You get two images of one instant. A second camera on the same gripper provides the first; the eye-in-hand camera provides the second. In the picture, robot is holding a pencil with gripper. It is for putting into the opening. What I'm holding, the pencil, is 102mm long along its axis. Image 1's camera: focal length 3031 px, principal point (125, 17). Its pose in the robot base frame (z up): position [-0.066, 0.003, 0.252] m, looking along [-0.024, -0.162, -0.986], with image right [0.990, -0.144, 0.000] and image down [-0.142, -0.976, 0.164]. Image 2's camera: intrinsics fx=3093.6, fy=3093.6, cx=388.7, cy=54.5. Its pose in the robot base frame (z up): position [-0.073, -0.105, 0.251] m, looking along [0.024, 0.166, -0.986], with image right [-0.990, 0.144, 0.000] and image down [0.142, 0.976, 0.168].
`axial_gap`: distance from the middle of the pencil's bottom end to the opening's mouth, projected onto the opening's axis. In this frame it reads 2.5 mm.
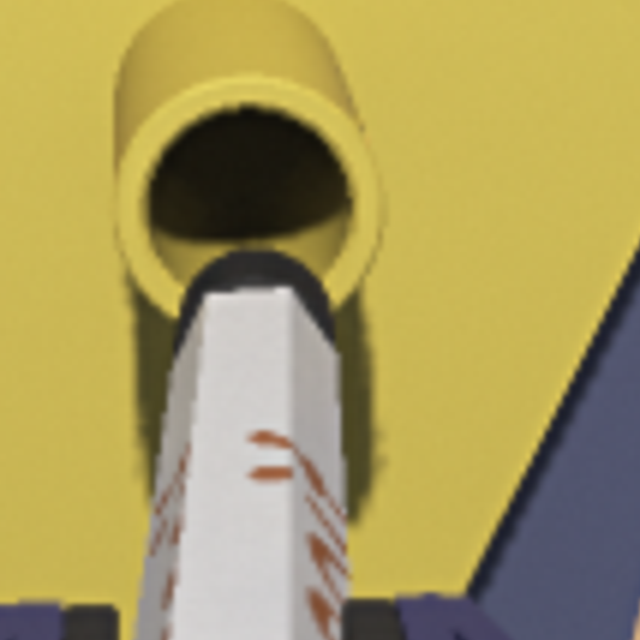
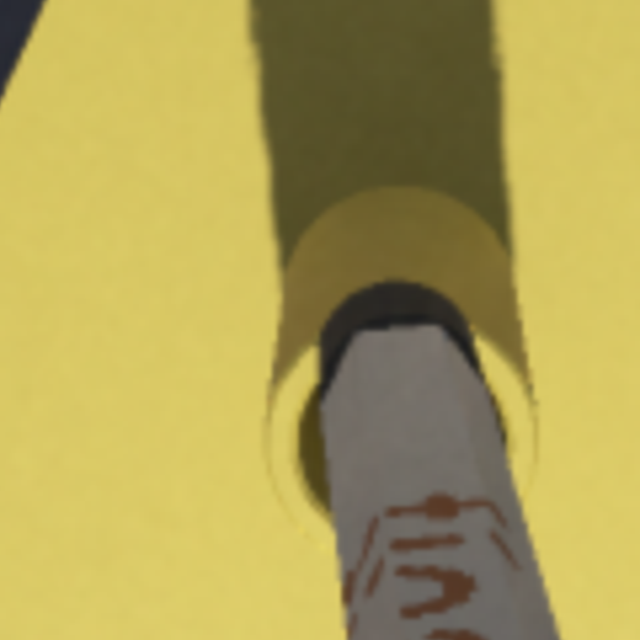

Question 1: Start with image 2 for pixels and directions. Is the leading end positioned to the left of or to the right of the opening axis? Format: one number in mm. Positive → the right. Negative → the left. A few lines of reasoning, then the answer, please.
Leading end at (395, 353), opening at (401, 443)
Gap along the axis ≈ 2.5 mm
Pushed straight in, it lands at (395, 343)
Its miss has a component of 5.4 px to the left
Scale that way ≈ 14.91 px/mm
Offset = 5.4 / 14.91 = 0.4 mm
So: -0.4
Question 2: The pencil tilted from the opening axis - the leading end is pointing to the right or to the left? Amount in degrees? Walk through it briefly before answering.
Leading end at (395, 353)
50 mm back along its center line: (450, 628)
If it were straight, that would be at (397, 615)
The difference has a component of 53.3 px to the right
At about 19.93 px/mm, that's 53.3 / 19.93 = 2.7 mm
Its rear end leans asin(2.7 / 50) = 3° that way, so its leading end points to the left
So: left, 3°
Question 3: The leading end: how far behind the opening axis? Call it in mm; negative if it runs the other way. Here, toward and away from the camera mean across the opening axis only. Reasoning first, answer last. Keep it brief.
Image 2: leading end at (395, 353), opening at (401, 443)
Image 1: leading end at (256, 320), opening at (248, 211)
Let g be the gap along the axis, d the offset away from image 2's camera, and s the offset to the right in image 2
s ≈ -0.4 mm
In image 2 it looks -5.9 mm out along the axis: 0.29 g + 0.96 d = -5.9
In image 1 it looks 7.3 mm out along the axis: 0.23 g - 0.96 d - 0.16 s = 7.3
Solving: g = 2.6 mm, d = -6.9 mm
So: -6.9
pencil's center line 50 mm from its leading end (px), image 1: (245, 562)
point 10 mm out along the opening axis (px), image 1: (255, 246)
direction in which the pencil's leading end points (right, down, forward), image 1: [0.05, -0.15, 0.99]
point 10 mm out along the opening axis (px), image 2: (402, 489)
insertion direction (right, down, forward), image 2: [0.00, -0.17, 0.99]
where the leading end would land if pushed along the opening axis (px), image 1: (254, 310)
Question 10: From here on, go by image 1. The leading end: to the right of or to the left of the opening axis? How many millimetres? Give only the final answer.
right, 0.4 mm
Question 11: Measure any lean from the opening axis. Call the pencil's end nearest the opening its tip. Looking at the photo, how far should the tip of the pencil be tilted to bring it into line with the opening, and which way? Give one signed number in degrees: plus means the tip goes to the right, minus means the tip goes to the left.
-3°
